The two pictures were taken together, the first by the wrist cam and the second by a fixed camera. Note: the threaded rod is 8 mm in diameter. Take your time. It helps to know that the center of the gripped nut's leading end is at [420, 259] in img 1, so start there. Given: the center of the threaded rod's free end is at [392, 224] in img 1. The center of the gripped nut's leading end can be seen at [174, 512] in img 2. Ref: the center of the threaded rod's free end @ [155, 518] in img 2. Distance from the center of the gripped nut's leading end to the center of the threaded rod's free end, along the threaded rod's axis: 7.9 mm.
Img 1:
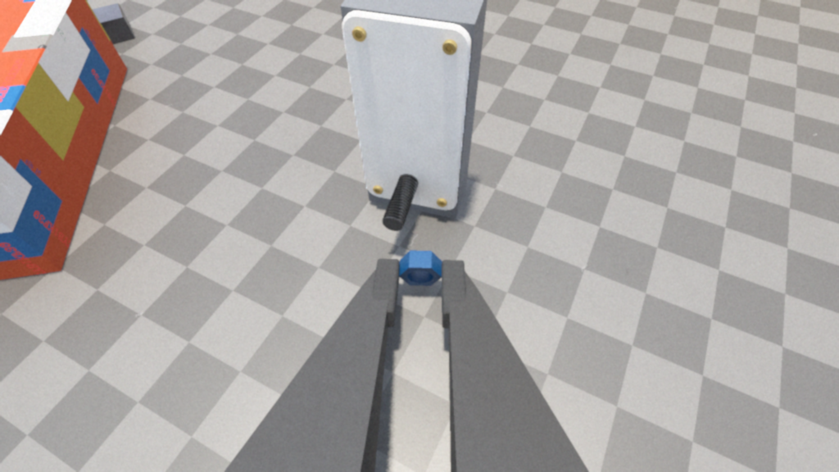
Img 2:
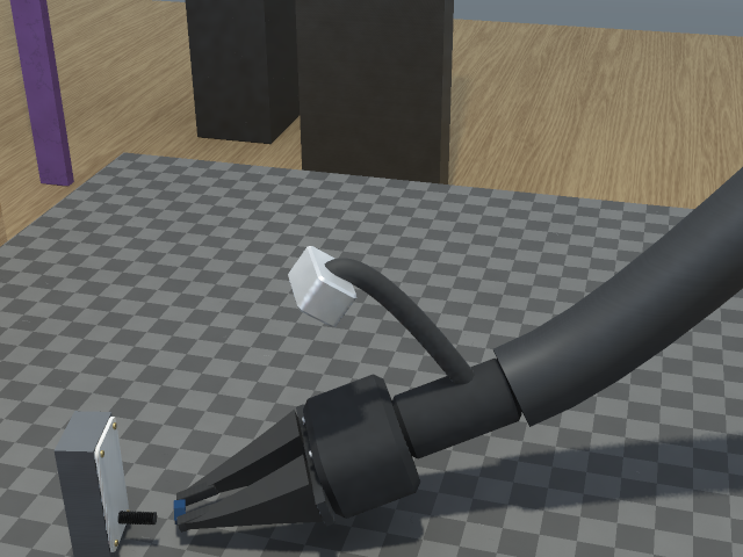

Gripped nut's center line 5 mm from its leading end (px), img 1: [420, 272]
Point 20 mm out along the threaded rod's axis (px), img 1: [374, 271]
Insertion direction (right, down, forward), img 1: [0.26, -0.78, 0.56]
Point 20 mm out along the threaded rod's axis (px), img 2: [188, 519]
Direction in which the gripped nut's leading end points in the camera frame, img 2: [-0.98, 0.05, -0.17]
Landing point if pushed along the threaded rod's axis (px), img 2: [161, 512]
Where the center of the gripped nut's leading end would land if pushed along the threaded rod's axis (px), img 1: [426, 241]
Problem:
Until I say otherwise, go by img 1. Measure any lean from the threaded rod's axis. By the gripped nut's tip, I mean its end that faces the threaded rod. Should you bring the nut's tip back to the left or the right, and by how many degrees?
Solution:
The right, 13°
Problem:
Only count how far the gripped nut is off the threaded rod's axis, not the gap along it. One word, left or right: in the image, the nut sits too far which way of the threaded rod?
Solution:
right
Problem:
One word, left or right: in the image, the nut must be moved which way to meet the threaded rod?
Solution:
left
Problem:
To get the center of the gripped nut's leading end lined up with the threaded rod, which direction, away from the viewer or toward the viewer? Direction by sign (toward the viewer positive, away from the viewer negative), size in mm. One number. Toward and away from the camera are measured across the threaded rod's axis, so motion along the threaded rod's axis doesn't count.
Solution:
3.1
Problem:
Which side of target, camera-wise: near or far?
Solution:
Far.
